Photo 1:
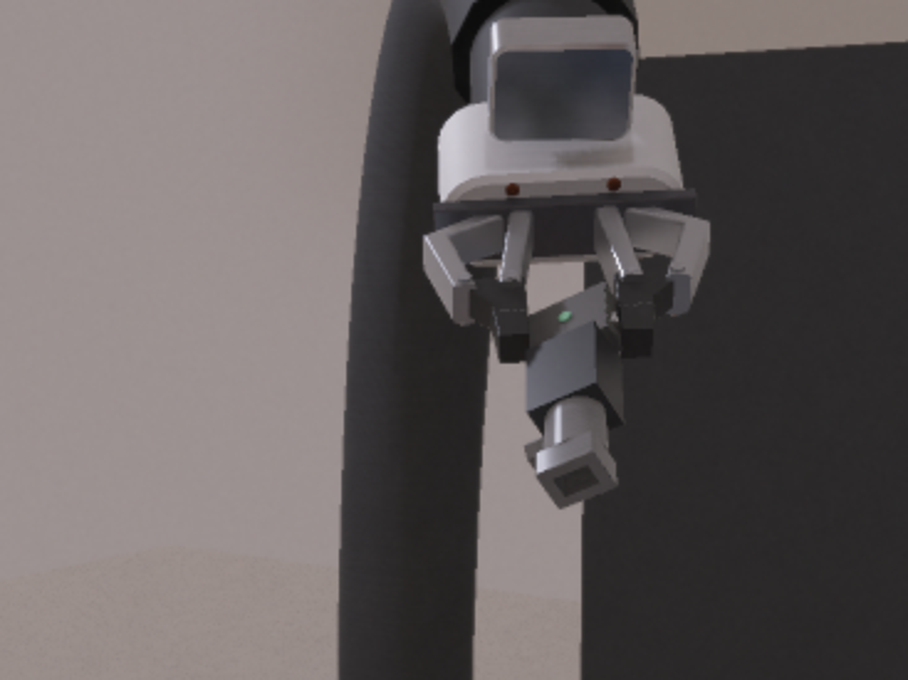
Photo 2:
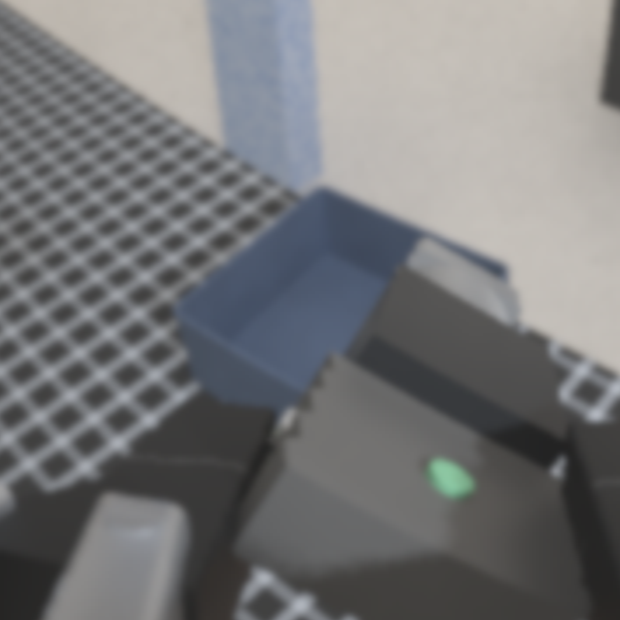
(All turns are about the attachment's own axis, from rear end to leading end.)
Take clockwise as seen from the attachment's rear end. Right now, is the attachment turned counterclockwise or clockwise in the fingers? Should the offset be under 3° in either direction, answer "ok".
clockwise
